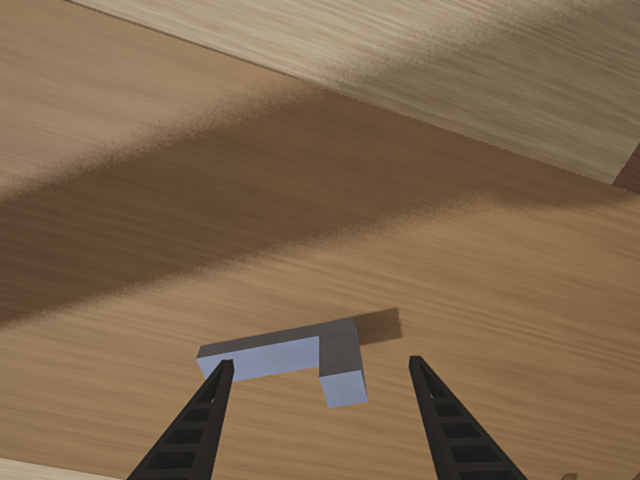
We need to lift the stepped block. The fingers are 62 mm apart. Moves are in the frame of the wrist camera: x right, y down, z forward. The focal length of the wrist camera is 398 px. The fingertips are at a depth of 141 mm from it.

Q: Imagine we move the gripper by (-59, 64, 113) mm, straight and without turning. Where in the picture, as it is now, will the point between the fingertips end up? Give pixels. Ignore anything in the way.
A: (228, 408)

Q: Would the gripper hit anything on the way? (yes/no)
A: no

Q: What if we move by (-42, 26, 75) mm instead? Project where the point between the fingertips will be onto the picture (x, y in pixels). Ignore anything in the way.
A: (243, 367)

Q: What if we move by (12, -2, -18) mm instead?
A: (360, 374)
